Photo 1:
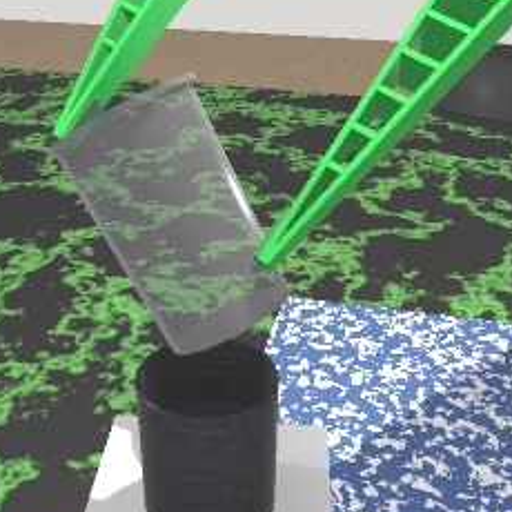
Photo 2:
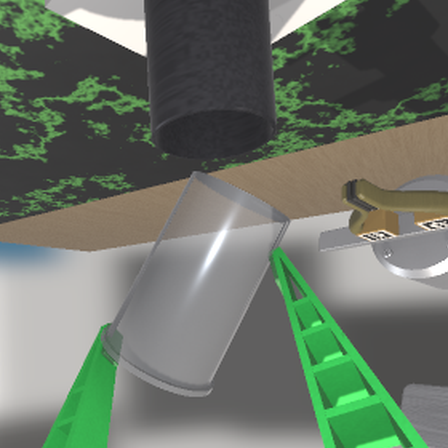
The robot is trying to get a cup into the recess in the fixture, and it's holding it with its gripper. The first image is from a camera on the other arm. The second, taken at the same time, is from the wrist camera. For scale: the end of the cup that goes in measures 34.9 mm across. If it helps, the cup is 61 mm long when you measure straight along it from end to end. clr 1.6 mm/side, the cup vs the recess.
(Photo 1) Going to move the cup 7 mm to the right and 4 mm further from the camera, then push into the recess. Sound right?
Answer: Not yet. That move goes the wrong way. Swing the cup's rear end 27° to the right and 18° nearer to the camera, pivoting on its tip. Shift the cup 7 mm to the left and 4 mm further from the camera. Then push it straight in.
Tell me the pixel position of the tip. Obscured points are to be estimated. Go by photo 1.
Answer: (231, 320)
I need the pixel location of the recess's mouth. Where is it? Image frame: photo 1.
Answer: (206, 374)
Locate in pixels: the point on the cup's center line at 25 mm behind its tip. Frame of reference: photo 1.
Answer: (187, 237)
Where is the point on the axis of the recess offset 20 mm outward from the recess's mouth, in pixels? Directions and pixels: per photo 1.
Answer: (205, 315)
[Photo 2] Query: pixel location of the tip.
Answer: (241, 197)
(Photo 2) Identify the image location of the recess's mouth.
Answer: (213, 138)
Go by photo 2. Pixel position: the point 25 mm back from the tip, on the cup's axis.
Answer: (206, 266)
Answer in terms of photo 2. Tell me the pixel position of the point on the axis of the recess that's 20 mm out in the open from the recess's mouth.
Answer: (217, 198)
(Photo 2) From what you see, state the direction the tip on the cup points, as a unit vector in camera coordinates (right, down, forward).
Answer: [0.45, -0.88, -0.14]
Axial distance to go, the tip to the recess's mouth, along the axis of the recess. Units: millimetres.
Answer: 21 mm
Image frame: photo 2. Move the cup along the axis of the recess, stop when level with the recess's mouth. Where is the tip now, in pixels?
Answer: (237, 133)
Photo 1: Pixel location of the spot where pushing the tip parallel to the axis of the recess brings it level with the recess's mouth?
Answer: (231, 383)
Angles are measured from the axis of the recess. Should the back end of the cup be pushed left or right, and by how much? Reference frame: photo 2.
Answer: Right, 31°
